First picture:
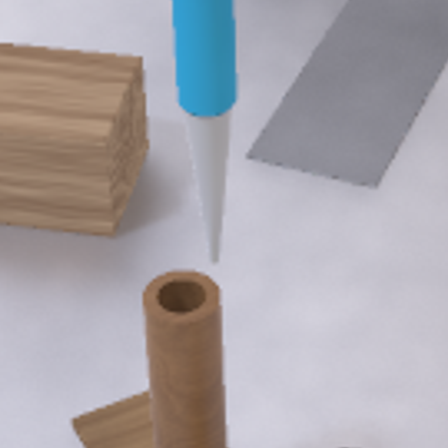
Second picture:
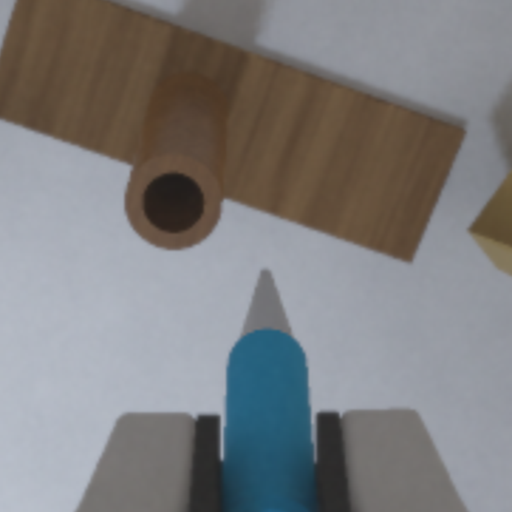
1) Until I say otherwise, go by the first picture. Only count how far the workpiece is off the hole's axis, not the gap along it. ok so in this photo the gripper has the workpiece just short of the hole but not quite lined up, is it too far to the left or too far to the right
too far to the right
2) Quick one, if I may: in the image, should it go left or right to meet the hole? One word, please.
left
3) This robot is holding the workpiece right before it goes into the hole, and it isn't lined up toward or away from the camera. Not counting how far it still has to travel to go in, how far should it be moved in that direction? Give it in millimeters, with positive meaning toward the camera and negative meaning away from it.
-12.8 mm
